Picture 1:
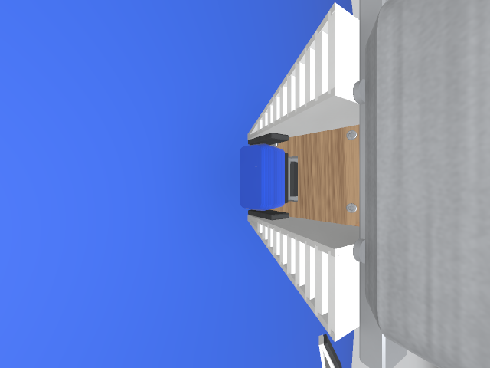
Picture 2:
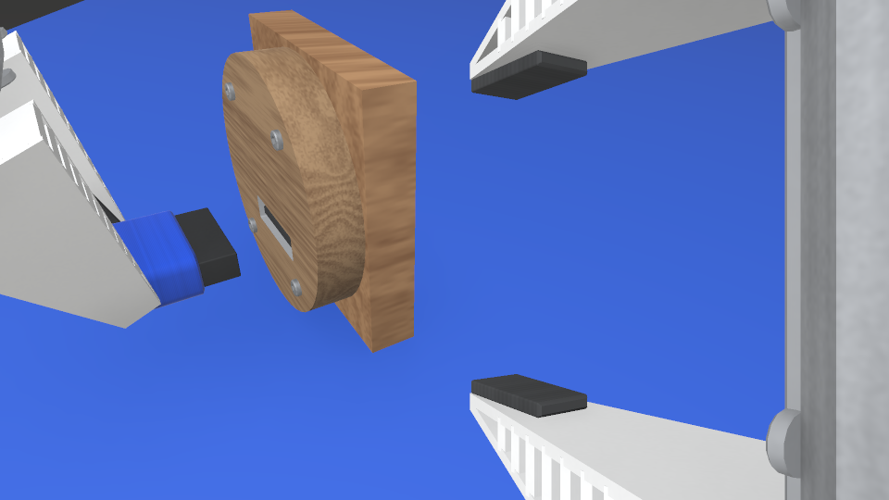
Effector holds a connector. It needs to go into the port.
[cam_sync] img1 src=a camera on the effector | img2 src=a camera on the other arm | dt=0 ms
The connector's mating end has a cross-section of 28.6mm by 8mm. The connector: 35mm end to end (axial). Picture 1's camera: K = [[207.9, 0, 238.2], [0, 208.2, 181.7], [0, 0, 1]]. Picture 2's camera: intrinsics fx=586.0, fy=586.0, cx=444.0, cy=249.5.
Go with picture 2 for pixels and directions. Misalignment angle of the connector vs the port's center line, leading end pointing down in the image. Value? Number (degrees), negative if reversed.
0
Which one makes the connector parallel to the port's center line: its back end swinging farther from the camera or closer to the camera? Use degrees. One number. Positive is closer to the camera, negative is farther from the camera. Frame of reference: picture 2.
-1
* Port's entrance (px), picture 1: (291, 178)
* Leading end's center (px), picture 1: (282, 178)
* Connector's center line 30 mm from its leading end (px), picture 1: (255, 177)
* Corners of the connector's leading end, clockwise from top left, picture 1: (275, 154), (288, 153), (288, 202), (275, 202)
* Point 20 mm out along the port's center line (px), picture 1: (278, 178)
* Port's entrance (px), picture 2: (274, 226)
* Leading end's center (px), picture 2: (223, 240)
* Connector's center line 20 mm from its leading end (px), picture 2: (149, 260)
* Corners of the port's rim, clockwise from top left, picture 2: (256, 194), (290, 237), (293, 262), (260, 217)
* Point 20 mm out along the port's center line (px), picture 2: (206, 244)
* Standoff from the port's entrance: 15 mm
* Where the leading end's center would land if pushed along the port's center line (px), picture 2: (274, 226)
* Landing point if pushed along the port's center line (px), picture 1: (291, 178)
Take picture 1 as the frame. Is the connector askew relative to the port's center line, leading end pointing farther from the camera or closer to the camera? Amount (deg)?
0 degrees
